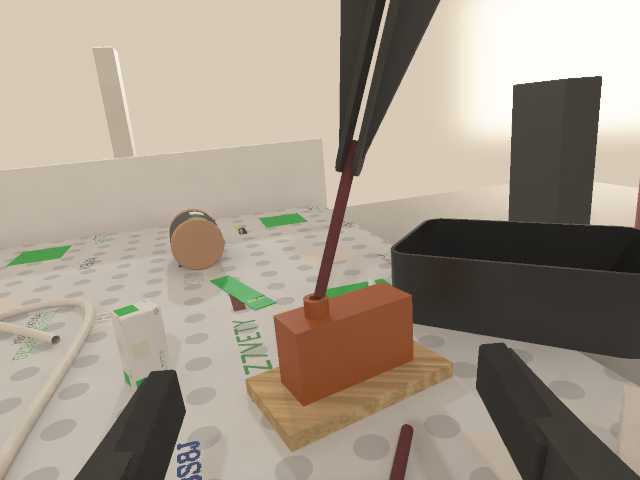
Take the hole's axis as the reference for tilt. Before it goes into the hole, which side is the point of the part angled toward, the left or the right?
It's angled toward the left.
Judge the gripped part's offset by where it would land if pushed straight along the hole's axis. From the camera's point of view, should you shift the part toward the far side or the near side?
The far side
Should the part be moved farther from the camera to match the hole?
Yes
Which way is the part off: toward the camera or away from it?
Toward the camera, 2 mm.
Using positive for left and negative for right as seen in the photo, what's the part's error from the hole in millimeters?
-2 mm
